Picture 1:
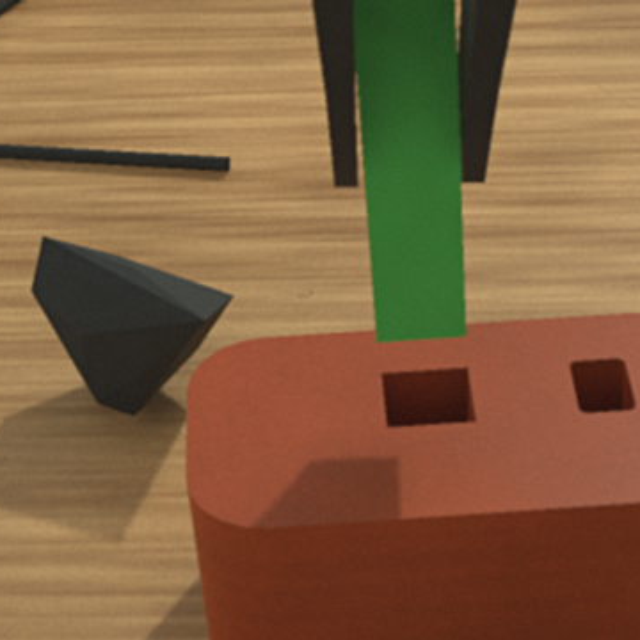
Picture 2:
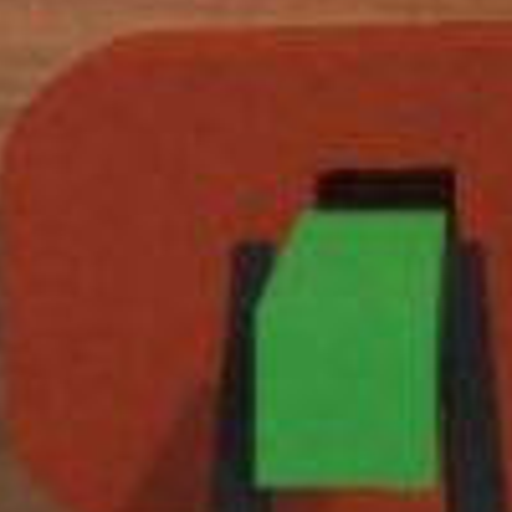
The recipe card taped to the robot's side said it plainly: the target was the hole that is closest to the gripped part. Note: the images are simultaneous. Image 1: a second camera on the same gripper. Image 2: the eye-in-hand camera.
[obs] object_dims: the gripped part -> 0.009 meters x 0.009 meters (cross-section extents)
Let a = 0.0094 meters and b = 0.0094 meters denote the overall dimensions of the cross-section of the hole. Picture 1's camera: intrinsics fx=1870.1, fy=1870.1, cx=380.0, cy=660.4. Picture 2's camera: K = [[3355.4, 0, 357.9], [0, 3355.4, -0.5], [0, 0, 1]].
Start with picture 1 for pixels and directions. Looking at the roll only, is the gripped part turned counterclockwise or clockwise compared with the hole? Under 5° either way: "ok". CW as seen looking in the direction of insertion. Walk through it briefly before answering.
Across its tip, its midline runs from [375, 316] to [463, 310]
Matched to the hole, that would run from [375, 317] to [463, 309]
So it's rolled about 2° clockwise
=> ok
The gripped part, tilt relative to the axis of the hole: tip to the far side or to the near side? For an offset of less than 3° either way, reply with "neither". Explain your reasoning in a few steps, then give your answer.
If it were straight, the gripped part would be seen about 54° from end-on
It's seen about 54° from end-on
Its tail end leans 54 - 54 = 0°
=> neither
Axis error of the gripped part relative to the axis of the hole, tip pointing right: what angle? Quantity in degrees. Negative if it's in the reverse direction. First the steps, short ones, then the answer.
Tip at [419, 313]
30 mm back along its center line: [404, 37]
If it were straight, that would be at [412, 37]
The difference has a component of 8.0 px left
At about 11.12 px/mm, that's 8.0 / 11.12 = 0.7 mm
Its tail end leans asin(0.7 / 30) = 1° that way, so its tip points right
=> 1
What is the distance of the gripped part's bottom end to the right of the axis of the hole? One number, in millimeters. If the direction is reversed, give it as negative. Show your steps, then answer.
Tip at [419, 313], hole at [428, 397]
Gap along the axis ≈ 11.8 mm
Pushed straight in, it lands at [421, 405]
Its miss has a component of 6.5 px left
Scale that way ≈ 9.41 px/mm
Offset = 6.5 / 9.41 = 0.7 mm
=> -0.7
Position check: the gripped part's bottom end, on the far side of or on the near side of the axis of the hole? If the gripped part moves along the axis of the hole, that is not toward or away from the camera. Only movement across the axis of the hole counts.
near side
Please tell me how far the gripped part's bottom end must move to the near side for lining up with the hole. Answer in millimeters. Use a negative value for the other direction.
-1.3
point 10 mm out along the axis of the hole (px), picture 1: [426, 319]
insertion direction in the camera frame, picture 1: [0.04, 0.69, 0.72]
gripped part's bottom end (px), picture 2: [373, 284]
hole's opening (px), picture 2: [386, 239]
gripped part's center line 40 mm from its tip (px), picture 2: [346, 393]
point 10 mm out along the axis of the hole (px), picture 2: [385, 259]
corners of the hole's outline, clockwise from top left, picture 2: [313, 170], [455, 166], [460, 307], [318, 312]
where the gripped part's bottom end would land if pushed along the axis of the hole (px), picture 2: [375, 259]
